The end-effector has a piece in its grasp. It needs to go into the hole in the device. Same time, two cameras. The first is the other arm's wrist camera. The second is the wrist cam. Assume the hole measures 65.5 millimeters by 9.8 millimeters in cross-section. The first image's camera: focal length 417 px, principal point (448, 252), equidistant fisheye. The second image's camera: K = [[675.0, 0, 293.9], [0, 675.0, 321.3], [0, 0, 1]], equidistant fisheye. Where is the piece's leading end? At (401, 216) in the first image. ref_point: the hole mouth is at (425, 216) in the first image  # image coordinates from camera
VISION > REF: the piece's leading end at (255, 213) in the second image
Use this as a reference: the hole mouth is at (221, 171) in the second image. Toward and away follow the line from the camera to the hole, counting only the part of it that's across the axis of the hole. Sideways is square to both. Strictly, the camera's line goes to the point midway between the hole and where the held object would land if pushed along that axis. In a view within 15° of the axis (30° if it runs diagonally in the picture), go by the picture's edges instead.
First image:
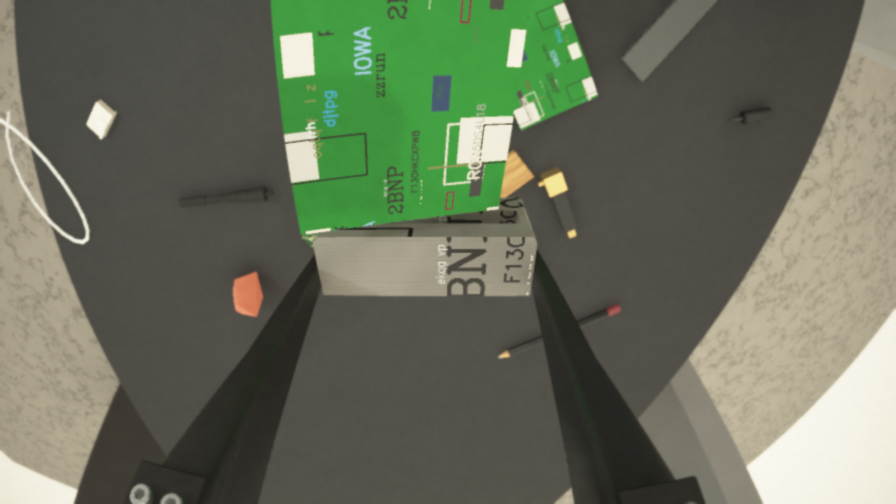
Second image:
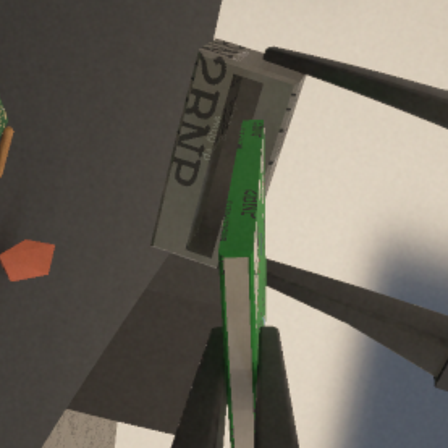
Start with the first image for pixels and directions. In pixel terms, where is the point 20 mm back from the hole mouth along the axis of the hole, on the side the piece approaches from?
(424, 162)
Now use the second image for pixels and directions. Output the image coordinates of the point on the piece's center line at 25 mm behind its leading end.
(252, 247)
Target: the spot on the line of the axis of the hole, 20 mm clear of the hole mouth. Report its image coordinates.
(205, 194)
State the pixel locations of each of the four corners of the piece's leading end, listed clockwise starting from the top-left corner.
(244, 120), (261, 120), (264, 296), (249, 296)
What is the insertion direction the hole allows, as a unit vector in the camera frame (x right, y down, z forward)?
[0.14, -0.54, 0.83]
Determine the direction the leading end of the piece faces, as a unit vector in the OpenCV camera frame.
[-0.02, -0.53, 0.85]
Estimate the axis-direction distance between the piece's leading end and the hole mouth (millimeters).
8.2
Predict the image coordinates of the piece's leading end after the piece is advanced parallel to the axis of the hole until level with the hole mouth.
(259, 203)
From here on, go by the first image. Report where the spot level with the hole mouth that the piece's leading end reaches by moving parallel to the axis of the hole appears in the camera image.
(402, 238)
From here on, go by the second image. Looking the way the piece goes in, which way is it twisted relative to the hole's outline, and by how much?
Counterclockwise, 17.3°
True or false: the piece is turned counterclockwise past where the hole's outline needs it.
True
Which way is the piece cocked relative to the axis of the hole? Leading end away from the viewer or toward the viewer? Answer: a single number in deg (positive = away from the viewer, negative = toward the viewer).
5.6
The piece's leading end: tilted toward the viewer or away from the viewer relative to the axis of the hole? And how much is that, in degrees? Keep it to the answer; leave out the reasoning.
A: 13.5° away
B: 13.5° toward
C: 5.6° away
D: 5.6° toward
C
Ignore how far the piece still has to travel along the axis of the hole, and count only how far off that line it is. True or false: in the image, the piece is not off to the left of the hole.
True
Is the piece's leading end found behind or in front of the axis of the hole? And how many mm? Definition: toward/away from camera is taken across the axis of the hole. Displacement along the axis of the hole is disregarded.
3.2 mm behind
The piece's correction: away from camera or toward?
Toward the camera.
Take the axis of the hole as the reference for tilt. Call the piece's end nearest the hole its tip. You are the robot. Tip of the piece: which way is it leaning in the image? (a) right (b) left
b
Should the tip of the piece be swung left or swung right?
It should be swung right.
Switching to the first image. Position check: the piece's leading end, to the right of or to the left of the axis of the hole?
left
